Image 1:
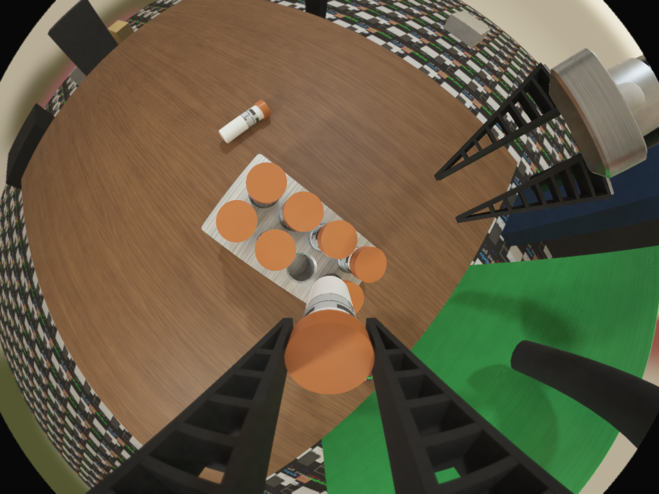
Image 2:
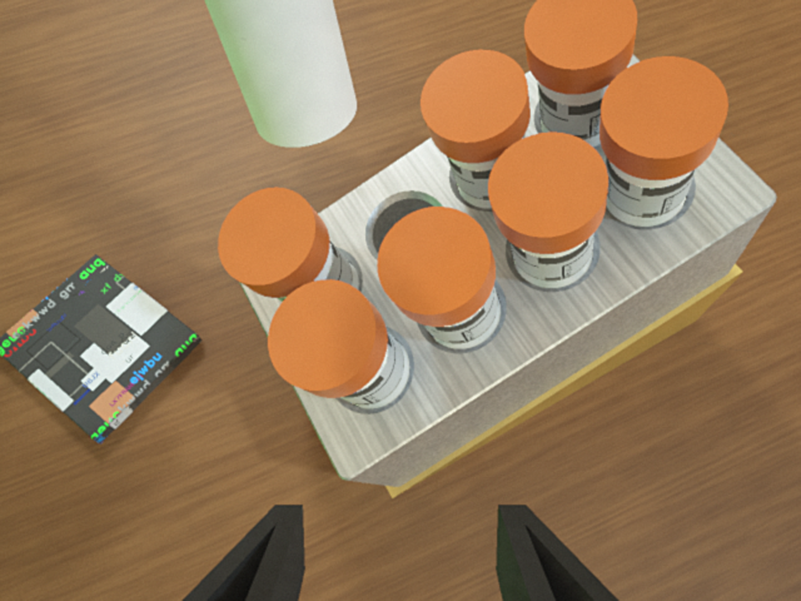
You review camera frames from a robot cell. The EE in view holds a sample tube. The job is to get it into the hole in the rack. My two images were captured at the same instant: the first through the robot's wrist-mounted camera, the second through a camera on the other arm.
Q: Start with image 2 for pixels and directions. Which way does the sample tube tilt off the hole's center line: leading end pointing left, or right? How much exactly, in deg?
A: 6 degrees left
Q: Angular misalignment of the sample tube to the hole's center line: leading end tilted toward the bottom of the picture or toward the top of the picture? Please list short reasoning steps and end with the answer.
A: Leading end at (307, 116)
20 mm back along its center line: (283, 40)
If it were straight, that would be at (270, 62)
The difference has a component of 23.2 px toward the top of the picture
At about 3.83 px/mm, that's 23.2 / 3.83 = 6.1 mm
Its back end leans asin(6.1 / 20) = 18° that way, so its leading end points toward the bottom of the picture
Answer: down
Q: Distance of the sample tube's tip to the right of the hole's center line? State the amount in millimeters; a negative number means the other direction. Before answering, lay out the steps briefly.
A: Leading end at (307, 116), hole at (406, 229)
Gap along the axis ≈ 70.6 mm
Pushed straight in, it lands at (386, 233)
Its miss has a component of 20.0 px left
Scale that way ≈ 2.82 px/mm
Offset = 20.0 / 2.82 = 7.1 mm
Answer: -7.1
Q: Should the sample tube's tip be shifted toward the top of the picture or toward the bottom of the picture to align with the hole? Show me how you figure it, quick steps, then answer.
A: Leading end at (307, 116), hole at (406, 229)
Gap along the axis ≈ 70.6 mm
Pushed straight in, it lands at (386, 233)
Its miss has a component of 2.3 px toward the bottom of the picture
Scale that way ≈ 2.66 px/mm
Offset = 2.3 / 2.66 = 0.9 mm
Answer: up
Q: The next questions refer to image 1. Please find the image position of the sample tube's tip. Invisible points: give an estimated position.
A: (329, 294)
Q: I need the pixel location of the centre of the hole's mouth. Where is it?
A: (301, 268)
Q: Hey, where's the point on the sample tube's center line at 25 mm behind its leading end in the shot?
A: (329, 307)
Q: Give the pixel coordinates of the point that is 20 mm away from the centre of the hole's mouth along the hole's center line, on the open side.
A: (306, 271)
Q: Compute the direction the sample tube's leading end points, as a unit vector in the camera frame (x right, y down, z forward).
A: [0.00, -0.09, 1.00]
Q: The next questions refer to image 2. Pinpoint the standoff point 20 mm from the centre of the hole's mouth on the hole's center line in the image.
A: (390, 203)
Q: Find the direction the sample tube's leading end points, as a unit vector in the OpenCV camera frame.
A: [0.14, 0.59, 0.80]
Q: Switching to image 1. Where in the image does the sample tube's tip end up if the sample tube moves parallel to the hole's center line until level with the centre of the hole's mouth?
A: (305, 274)
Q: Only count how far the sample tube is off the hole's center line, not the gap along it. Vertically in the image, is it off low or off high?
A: Low
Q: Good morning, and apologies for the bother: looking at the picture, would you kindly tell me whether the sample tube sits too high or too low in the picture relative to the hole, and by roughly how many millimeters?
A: Too low, by 6.2 mm
